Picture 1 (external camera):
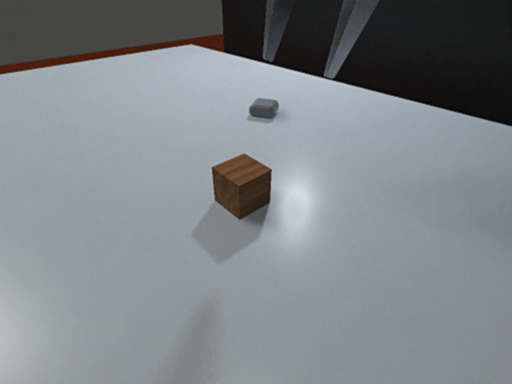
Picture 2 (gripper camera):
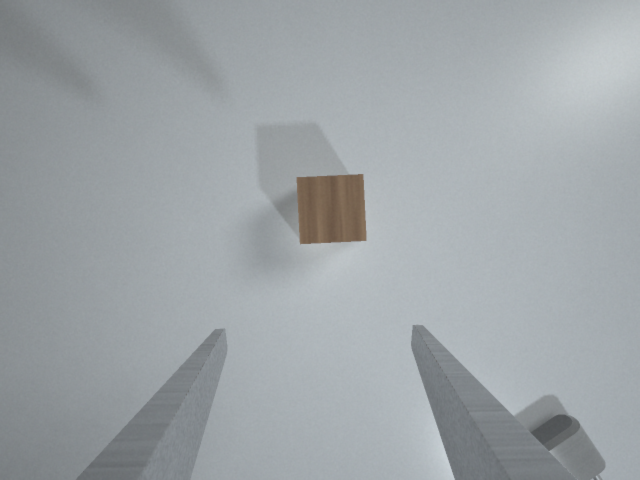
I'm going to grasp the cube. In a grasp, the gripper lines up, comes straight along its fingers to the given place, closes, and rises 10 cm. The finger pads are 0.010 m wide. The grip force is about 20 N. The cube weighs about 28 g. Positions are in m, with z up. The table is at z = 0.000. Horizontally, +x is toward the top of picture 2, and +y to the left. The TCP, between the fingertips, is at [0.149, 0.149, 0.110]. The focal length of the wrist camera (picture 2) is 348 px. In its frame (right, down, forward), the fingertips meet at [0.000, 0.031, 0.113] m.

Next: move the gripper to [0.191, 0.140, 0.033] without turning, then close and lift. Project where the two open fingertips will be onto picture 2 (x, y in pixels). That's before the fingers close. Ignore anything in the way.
[280, 219] and [390, 217]

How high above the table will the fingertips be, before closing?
0.033 m

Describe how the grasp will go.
It's held firmly, and lifts cleanly.

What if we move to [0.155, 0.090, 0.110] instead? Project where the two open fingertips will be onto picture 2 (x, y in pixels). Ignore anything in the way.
[408, 320] and [592, 316]
